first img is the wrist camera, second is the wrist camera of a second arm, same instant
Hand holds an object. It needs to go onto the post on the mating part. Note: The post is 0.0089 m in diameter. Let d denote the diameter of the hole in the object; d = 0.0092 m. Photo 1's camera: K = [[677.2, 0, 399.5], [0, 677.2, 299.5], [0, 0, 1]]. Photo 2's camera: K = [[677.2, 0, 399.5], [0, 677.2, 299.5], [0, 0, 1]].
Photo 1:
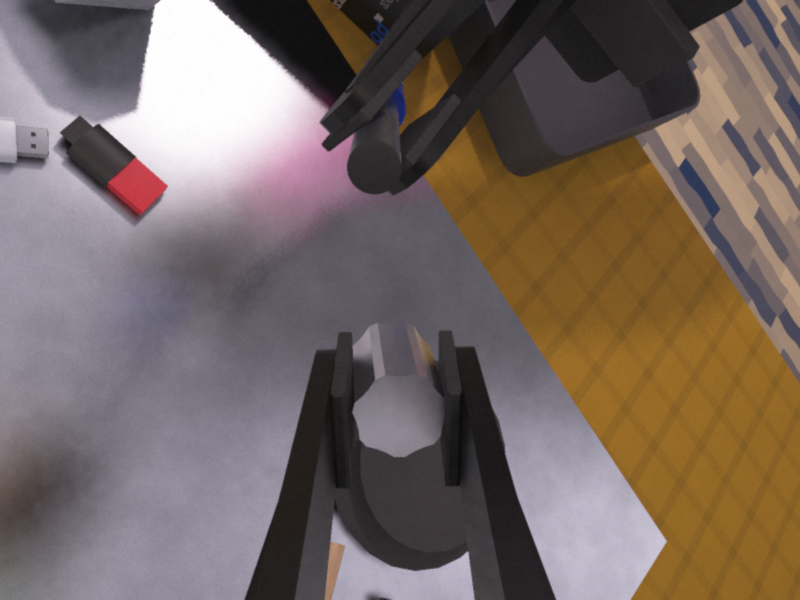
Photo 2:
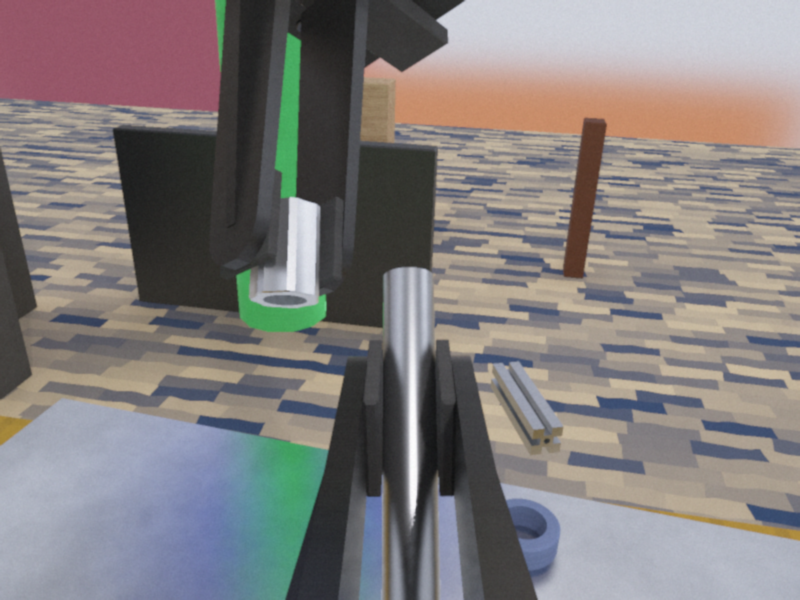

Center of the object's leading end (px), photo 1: (390, 357)
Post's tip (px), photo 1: (374, 167)
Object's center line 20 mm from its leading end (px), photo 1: (400, 415)
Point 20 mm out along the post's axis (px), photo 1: (371, 203)
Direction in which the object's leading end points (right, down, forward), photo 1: [-0.09, -0.36, 0.93]
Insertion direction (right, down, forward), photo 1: [-0.01, -0.42, 0.91]
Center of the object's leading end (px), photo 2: (285, 300)
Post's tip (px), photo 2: (408, 276)
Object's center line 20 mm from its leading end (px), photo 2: (287, 210)
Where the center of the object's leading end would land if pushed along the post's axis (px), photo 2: (284, 316)
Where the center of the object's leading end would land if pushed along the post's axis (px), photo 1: (390, 348)
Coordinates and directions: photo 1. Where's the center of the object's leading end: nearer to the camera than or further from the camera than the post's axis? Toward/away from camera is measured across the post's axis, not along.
Further
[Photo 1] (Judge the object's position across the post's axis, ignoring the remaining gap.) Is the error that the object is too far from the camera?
Yes
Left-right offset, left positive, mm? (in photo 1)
-4 mm
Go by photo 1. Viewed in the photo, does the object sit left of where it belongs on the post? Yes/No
No
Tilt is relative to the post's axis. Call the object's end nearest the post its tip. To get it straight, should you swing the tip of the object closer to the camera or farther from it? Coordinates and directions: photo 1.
closer
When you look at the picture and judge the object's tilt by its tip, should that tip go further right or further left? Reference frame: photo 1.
The tip should go further right.
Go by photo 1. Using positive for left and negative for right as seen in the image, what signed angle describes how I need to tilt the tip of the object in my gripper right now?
-4°
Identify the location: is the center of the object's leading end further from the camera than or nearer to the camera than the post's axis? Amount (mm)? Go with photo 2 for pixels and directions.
Further, 24 mm
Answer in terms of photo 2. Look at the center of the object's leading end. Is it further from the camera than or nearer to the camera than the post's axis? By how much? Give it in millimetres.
Further, 24 mm
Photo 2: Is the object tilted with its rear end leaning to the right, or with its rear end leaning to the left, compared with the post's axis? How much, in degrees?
Left, 1°
